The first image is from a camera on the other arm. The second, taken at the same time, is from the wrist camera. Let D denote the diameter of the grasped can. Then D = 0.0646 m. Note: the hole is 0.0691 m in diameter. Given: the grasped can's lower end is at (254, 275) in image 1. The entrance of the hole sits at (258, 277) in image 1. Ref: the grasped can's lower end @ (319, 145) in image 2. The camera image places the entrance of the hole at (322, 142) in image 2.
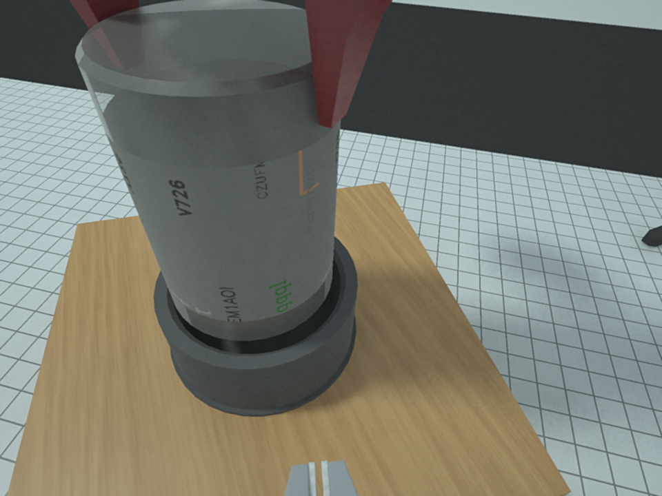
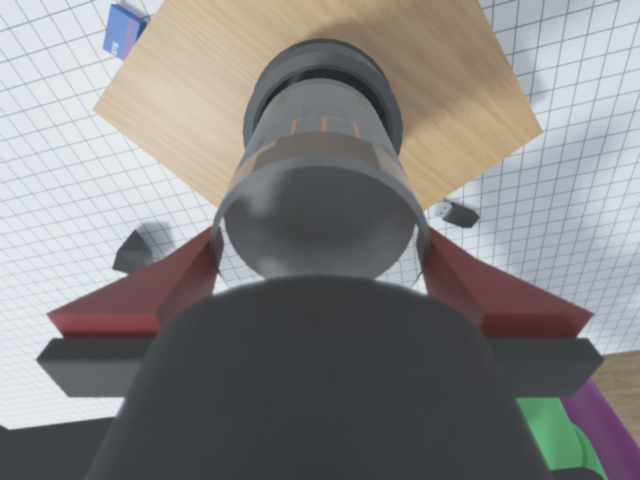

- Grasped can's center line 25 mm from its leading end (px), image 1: (247, 231)
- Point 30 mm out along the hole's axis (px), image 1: (250, 224)
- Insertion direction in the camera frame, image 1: [-0.03, 0.70, 0.71]
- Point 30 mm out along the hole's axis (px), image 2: (323, 166)
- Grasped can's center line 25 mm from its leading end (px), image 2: (319, 165)
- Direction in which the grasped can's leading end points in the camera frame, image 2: [0.00, -0.60, 0.80]
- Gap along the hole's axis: 1.6 mm
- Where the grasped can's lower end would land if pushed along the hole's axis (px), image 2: (319, 144)
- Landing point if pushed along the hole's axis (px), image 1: (254, 277)
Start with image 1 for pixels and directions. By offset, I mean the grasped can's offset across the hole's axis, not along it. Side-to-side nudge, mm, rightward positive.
1.7 mm
